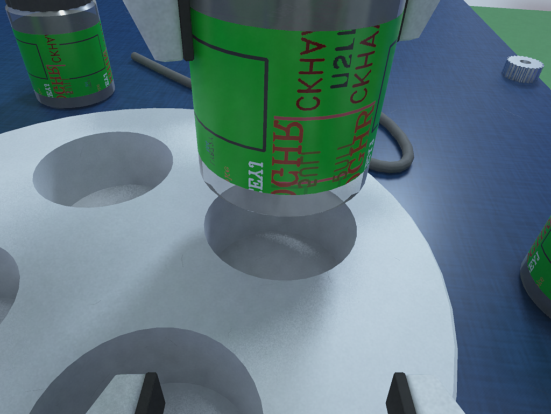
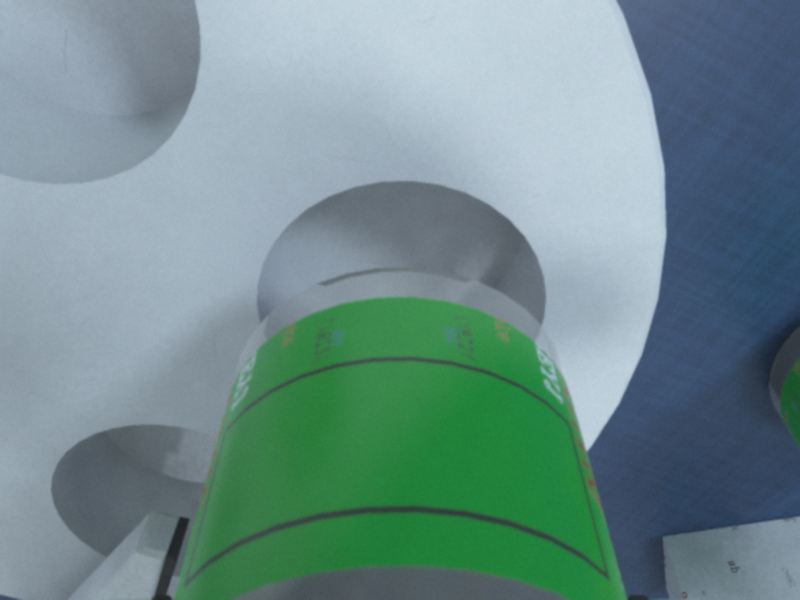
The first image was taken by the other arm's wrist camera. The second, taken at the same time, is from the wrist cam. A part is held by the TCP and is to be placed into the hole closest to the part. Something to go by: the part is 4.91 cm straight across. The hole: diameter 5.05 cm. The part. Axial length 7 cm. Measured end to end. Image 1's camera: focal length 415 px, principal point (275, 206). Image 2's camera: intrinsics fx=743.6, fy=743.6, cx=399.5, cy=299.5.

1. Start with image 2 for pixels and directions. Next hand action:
It's lined up and straight, so push it straight in.

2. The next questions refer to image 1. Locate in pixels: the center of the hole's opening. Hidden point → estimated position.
(280, 221)

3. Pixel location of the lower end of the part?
(283, 166)

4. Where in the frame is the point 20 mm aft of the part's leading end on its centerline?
(286, 104)

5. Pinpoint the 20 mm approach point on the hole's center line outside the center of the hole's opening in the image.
(283, 171)

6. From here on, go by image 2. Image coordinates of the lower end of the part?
(400, 395)

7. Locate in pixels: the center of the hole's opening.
(401, 311)

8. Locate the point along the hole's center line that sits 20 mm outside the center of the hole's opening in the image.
(401, 388)

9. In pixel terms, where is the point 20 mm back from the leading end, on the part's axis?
(399, 501)

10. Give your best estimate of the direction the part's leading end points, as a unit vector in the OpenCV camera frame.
[0.00, -0.58, 0.81]

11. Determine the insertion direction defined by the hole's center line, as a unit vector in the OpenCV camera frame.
[0.00, -0.58, 0.81]

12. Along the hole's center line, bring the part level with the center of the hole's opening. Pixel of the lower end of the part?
(400, 310)

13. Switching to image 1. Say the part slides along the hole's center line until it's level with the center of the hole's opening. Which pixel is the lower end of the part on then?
(279, 221)
